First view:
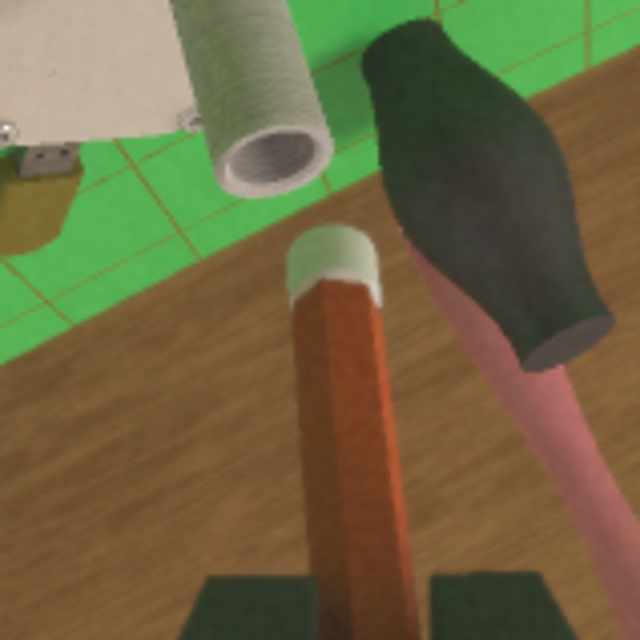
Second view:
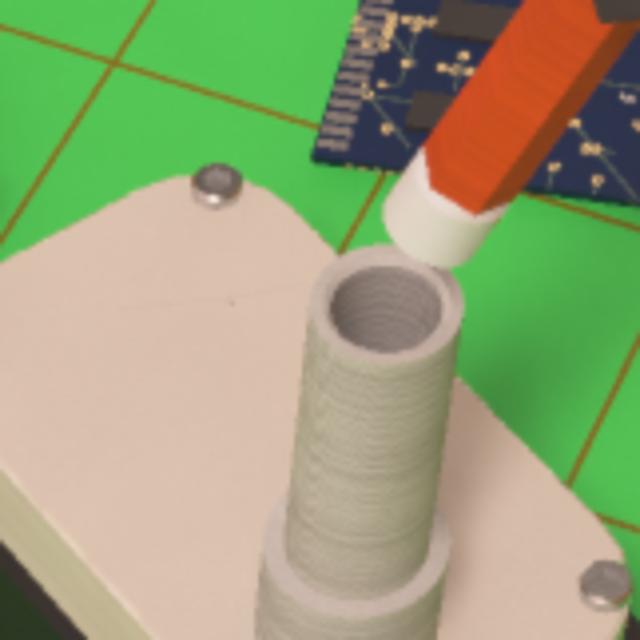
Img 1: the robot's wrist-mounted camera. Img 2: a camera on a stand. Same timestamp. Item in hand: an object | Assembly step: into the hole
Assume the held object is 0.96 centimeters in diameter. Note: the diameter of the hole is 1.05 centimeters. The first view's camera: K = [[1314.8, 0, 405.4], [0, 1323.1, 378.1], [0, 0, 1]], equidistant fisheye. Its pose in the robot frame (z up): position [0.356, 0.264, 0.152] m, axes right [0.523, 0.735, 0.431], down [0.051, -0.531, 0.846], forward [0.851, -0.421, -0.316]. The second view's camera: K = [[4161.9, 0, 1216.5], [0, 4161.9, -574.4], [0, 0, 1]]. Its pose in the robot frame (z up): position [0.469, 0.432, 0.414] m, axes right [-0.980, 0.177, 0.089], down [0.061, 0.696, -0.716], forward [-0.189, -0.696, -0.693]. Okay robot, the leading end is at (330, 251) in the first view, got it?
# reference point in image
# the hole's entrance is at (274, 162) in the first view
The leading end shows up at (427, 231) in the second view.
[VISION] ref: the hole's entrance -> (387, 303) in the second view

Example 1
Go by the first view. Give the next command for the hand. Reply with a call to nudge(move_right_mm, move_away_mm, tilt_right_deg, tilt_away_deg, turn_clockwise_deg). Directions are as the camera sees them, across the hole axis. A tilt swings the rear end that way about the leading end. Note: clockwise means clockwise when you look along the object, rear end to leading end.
nudge(-3.1, 4.4, 8, 18, 0)
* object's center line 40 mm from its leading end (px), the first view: (360, 563)
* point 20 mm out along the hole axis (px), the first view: (318, 308)
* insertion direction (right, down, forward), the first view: [-0.29, -0.88, 0.38]
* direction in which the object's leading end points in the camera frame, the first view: [-0.10, -0.75, 0.65]
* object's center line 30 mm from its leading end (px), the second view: (573, 26)
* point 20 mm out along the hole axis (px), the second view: (405, 160)
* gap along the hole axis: 16.0 mm
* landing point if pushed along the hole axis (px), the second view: (411, 344)
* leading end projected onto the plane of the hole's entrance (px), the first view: (294, 134)
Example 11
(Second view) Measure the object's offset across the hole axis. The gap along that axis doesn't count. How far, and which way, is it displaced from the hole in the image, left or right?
2.7 mm right
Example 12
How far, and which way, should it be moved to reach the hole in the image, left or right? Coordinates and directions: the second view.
2.7 mm left
